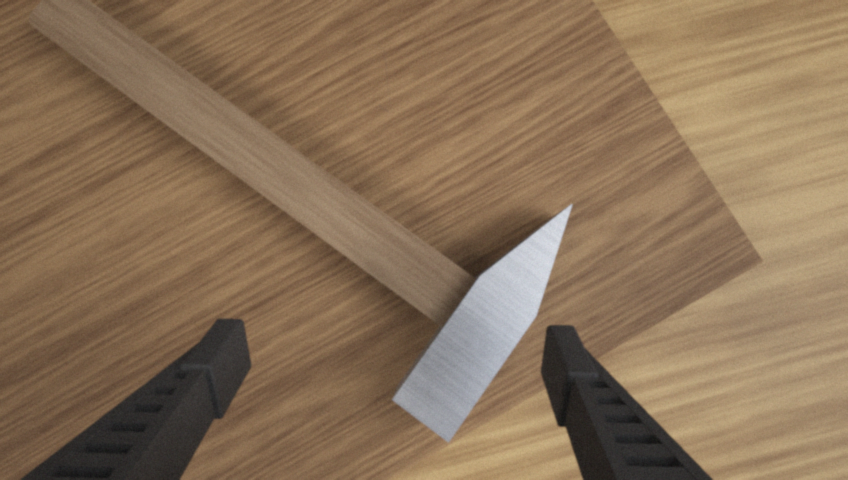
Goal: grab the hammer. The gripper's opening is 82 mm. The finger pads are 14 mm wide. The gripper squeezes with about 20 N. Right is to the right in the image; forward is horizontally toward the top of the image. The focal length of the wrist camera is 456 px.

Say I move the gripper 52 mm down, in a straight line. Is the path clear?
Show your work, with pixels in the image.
Path of the gripper's tip: (395, 346) to (405, 330)
Height above the table: 59 mm to 7 mm
After 36 mm, a finger hits the hammer at (520, 336).
Answer: No.

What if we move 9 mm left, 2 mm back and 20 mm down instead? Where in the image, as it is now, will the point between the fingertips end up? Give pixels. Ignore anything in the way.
(371, 344)

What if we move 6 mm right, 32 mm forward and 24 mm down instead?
(418, 241)

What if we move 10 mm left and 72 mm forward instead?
(362, 98)

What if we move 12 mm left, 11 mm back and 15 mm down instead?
(358, 377)

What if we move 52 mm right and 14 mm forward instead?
(580, 295)

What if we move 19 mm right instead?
(462, 346)

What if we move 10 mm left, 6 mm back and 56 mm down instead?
(380, 345)
